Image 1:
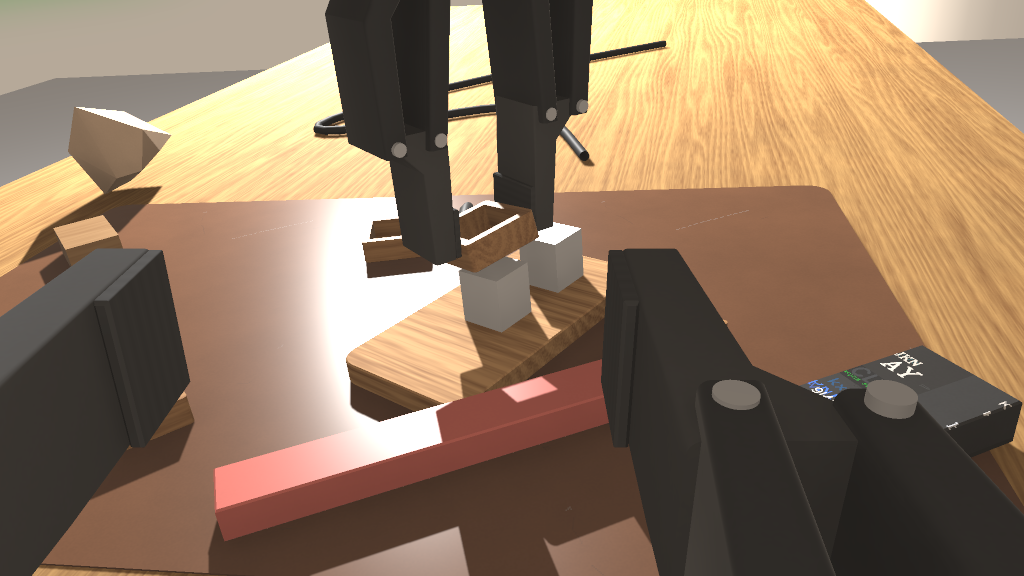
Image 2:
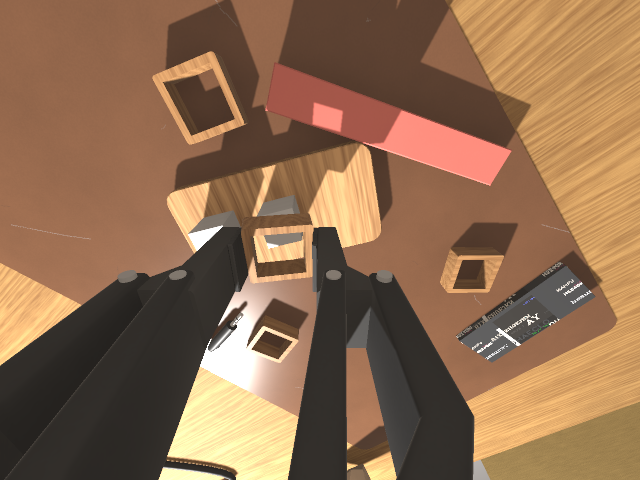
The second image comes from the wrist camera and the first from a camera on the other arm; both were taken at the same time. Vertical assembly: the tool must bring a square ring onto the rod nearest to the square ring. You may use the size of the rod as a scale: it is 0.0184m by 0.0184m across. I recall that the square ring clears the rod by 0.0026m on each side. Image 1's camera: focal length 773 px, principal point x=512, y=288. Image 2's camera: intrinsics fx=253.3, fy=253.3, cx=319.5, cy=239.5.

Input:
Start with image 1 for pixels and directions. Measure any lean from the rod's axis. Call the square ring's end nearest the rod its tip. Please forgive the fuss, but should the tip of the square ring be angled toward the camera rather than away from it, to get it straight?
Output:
No

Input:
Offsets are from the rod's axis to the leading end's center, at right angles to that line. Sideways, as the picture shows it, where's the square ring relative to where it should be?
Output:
Too far left

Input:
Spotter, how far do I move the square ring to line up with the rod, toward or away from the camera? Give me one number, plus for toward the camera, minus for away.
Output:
+3.3 mm

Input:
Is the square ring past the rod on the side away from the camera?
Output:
Yes

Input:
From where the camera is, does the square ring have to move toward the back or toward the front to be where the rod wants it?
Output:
front

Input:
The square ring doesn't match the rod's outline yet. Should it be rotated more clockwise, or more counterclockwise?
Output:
It should be rotated more counterclockwise.

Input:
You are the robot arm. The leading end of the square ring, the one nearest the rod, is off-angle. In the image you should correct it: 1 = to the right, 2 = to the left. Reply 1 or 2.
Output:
2

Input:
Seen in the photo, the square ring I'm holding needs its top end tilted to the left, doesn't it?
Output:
No
